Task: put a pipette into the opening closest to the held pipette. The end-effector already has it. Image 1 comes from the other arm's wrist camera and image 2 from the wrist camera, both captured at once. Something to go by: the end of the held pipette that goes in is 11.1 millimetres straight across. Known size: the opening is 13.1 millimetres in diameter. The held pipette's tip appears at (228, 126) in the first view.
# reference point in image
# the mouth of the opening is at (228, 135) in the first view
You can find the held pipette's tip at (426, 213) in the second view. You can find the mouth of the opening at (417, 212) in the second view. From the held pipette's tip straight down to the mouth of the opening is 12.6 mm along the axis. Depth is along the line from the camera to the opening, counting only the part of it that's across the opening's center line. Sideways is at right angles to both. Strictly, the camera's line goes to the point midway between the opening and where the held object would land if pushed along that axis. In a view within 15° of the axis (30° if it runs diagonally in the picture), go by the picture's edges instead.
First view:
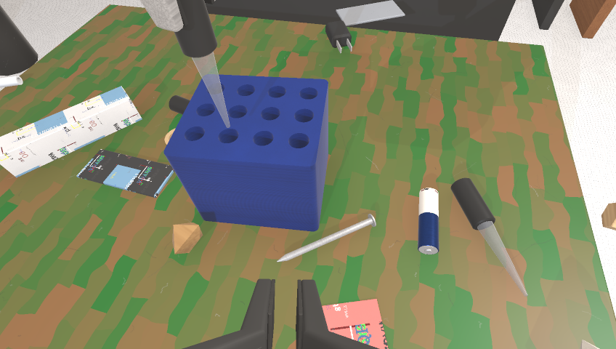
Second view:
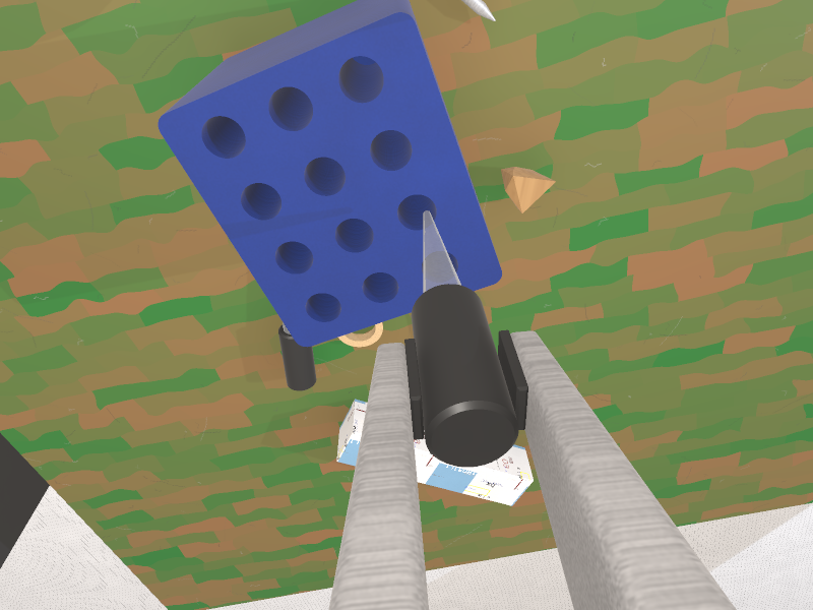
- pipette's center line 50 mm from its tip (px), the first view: (201, 52)
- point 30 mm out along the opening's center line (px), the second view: (422, 257)
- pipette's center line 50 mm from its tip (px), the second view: (445, 306)
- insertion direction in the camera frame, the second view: [-0.04, -0.55, 0.83]
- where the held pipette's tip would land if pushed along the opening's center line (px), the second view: (424, 197)
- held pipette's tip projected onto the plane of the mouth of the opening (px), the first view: (233, 141)
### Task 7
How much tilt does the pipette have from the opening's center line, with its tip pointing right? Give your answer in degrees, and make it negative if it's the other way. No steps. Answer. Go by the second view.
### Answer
-2
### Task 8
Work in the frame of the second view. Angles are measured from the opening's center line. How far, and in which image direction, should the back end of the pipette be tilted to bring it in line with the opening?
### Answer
2° to the left
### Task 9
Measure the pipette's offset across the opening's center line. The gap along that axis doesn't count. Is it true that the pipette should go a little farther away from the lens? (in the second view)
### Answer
Yes
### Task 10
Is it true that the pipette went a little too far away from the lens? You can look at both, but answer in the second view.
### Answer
No
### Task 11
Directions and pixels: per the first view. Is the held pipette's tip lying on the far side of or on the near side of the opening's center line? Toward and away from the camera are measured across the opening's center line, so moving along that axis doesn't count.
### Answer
near side
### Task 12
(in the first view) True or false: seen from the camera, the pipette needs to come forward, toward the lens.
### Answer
False
